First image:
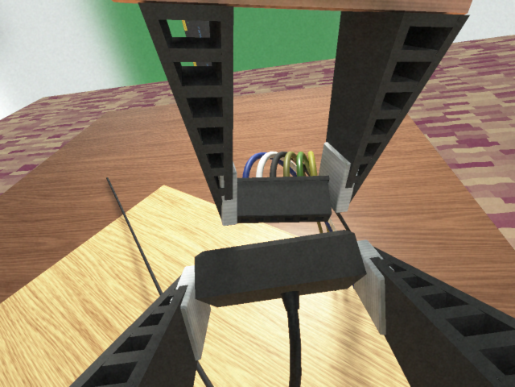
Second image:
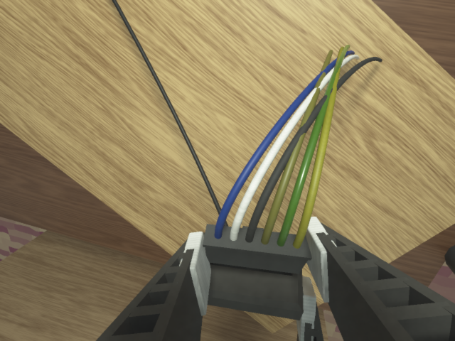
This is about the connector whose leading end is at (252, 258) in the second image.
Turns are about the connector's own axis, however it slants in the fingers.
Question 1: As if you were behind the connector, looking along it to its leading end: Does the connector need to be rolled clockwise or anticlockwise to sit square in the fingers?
anticlockwise
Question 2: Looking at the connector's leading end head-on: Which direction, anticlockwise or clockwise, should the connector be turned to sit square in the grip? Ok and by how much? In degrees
10.5° clockwise
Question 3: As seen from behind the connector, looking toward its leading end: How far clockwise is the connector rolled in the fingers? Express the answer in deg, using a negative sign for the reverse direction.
10.5
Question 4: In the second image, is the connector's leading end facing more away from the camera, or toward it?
away
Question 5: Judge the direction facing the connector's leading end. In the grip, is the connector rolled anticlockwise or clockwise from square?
anticlockwise
